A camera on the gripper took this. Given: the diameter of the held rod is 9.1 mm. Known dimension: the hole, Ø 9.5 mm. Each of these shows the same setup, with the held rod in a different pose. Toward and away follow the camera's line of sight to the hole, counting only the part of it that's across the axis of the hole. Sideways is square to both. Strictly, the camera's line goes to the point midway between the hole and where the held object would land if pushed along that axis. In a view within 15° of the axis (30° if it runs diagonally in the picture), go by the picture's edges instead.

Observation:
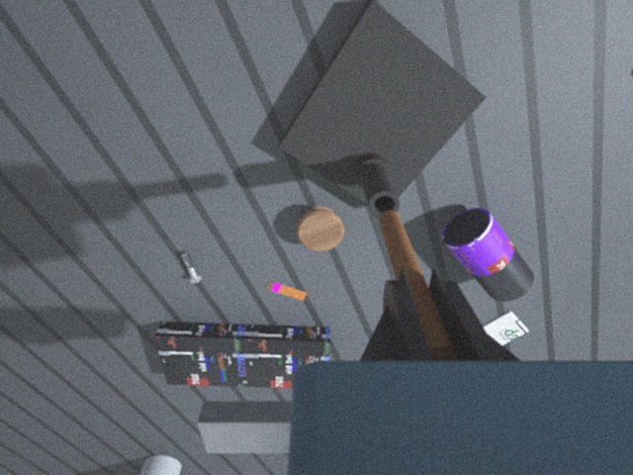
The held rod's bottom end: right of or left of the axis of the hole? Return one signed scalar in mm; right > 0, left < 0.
0.0
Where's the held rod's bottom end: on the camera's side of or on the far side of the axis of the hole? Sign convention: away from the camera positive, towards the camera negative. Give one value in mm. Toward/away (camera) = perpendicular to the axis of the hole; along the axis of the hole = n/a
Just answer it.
0.0
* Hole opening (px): [384, 205]
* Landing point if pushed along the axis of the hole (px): [384, 205]

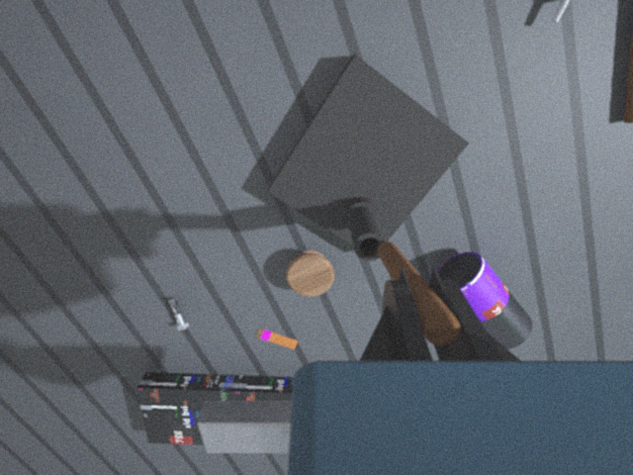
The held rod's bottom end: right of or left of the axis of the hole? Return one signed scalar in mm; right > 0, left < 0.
6.9
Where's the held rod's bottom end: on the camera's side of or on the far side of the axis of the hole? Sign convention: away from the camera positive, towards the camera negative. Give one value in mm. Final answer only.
3.1
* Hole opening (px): [370, 247]
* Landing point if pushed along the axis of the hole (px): [386, 248]

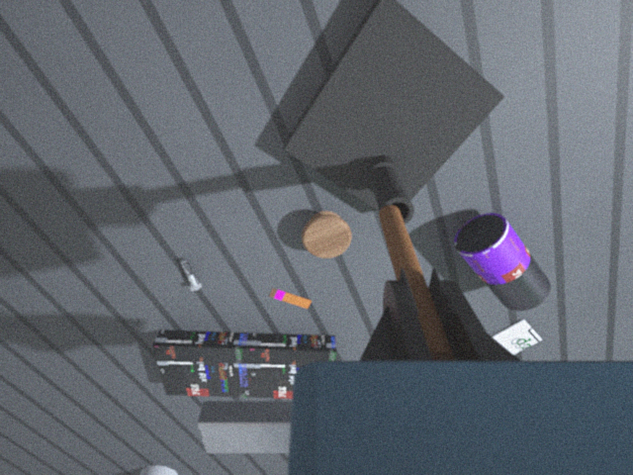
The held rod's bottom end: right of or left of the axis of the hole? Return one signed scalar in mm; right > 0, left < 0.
-3.6
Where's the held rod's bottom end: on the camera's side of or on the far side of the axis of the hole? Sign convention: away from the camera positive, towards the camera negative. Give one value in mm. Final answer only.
-1.7
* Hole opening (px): [397, 212]
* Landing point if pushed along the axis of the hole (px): [388, 212]

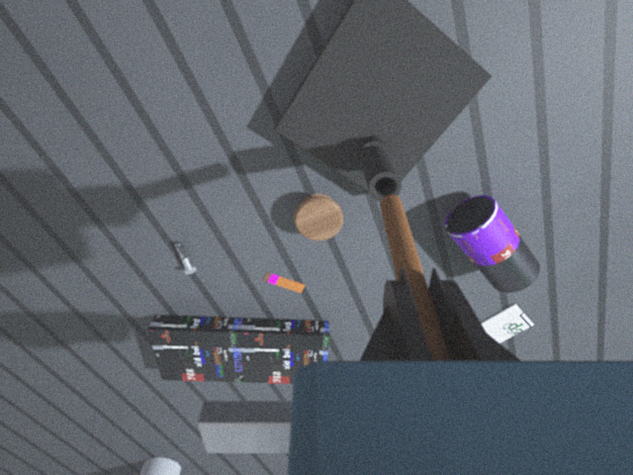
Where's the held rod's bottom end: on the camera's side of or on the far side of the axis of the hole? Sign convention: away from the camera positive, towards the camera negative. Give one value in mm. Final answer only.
2.6
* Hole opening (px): [385, 187]
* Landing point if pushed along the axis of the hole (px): [386, 192]
